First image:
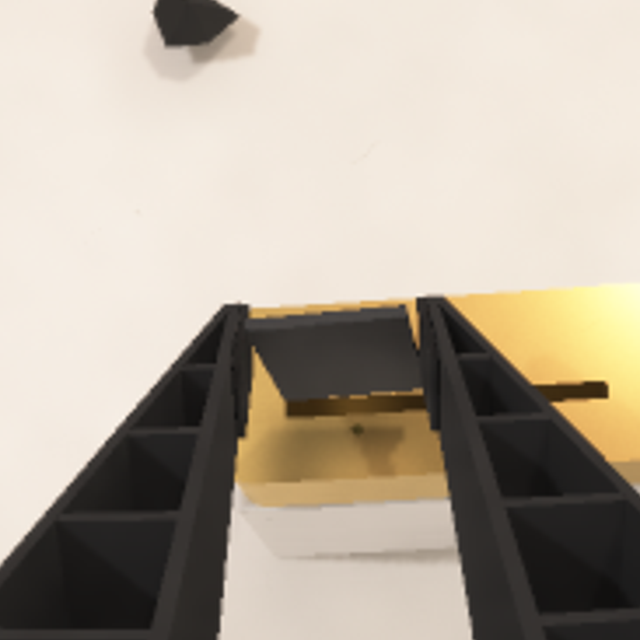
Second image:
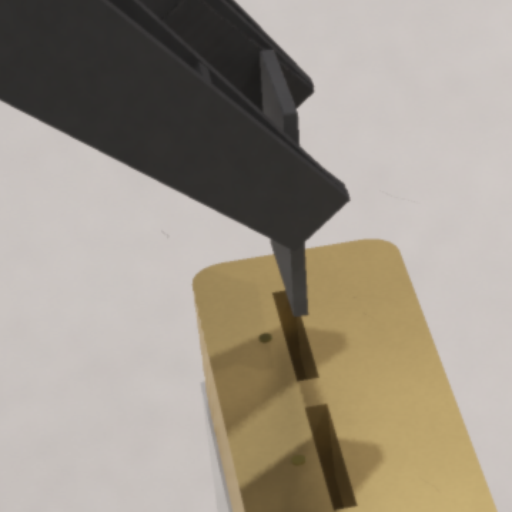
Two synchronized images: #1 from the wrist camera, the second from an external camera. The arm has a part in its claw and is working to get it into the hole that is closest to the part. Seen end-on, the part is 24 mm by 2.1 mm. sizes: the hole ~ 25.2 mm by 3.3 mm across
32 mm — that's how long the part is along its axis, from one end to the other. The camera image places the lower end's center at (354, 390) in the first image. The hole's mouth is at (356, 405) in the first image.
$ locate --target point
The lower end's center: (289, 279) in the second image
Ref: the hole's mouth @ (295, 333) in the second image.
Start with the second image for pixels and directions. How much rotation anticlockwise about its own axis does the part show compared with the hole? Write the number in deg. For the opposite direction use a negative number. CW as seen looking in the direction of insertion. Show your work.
Across its lower end, its midline runs from (282, 280) to (296, 278)
Matched to the hole, that would run from (282, 280) to (296, 278)
So it's rolled about 0°
Answer: 0
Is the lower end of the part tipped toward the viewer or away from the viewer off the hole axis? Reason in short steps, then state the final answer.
If it were straight, the part would be seen about 58° from end-on
It's seen about 63° from end-on
Its top leans 63 - 58 = 5° away from the viewer, so its lower end points toward the viewer
Answer: toward
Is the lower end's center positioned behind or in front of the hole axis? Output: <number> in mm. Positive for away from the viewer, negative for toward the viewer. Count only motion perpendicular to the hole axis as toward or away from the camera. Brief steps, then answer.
The second image: lower end at (289, 279), hole at (295, 333)
The first image: lower end at (354, 390), hole at (356, 405)
Let g be the gap along the axis, d the offset away from the second image's camera, and s the offset to the right in the second image
s ≈ 0.0 mm
In the second image it looks 8.0 mm out along the axis: 0.84 g + 0.54 d = 8.0
In the first image it looks 0.2 mm across the axis (right is positive): -0.97 d + 0.25 s = 0.2
Solving: g = 9.7 mm, d = -0.2 mm
Answer: -0.2
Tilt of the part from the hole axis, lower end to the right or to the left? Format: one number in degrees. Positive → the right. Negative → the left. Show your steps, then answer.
Lower end at (289, 279)
30 mm back along its center line: (279, 93)
If it were straight, that would be at (269, 101)
The difference has a component of 10.8 px to the right
At about 7.09 px/mm, that's 10.8 / 7.09 = 1.5 mm
Its top leans asin(1.5 / 30) = 3° that way, so its lower end points to the left
Answer: -3
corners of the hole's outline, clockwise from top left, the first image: (285, 400), (427, 392), (428, 410), (285, 418)
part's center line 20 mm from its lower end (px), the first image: (336, 347)
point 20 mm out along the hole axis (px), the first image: (349, 372)
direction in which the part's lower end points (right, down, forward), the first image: [0.20, 0.40, 0.90]
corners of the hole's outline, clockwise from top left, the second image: (271, 292), (293, 288), (319, 377), (297, 381)
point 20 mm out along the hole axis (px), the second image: (282, 219)
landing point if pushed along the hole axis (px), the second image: (295, 334)
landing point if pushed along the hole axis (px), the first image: (357, 405)
